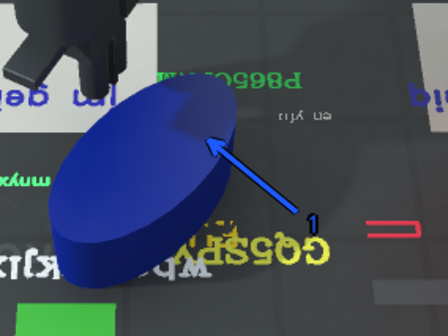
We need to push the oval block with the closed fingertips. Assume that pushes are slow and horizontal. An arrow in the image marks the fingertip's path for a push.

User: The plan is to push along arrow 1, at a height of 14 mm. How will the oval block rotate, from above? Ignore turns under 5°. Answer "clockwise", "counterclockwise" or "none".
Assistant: counterclockwise
